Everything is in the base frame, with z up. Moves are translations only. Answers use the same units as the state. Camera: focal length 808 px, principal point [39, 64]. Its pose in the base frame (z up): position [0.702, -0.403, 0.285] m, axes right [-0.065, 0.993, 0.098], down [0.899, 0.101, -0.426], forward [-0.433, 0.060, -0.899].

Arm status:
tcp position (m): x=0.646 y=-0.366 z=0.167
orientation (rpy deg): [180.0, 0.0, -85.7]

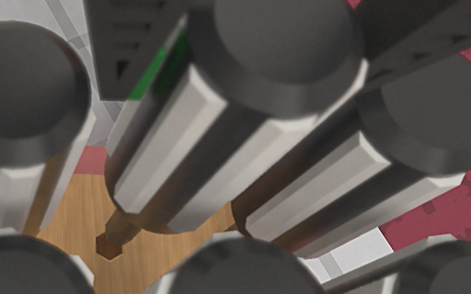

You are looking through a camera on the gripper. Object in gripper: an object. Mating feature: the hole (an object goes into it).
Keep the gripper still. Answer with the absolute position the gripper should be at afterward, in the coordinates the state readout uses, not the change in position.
x=0.646 y=-0.366 z=0.167
